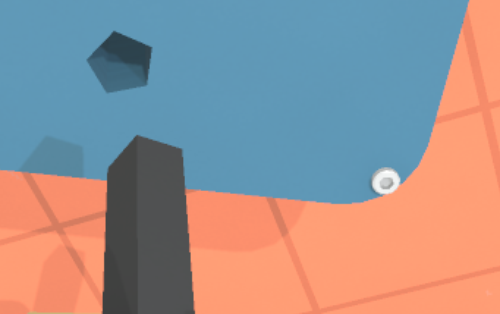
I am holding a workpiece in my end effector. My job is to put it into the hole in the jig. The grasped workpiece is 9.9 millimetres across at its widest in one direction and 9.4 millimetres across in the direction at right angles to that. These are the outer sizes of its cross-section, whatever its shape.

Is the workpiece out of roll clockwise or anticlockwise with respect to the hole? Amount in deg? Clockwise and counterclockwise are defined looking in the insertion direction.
anticlockwise, 5 degrees
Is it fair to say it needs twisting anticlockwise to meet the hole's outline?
No
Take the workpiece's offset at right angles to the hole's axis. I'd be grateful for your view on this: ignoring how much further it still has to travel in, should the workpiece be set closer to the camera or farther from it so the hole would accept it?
farther
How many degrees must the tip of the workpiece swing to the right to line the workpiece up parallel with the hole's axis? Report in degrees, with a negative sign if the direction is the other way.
0
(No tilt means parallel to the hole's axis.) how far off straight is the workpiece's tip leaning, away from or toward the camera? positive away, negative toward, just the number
-2°
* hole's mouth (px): [121, 63]
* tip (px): [148, 169]
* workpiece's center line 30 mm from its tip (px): [151, 311]
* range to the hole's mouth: 17.9 cm
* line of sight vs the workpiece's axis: 30 degrees
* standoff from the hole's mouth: 37.3 mm
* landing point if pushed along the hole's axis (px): [143, 59]
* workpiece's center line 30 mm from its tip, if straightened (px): [153, 300]
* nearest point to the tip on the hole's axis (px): [121, 174]
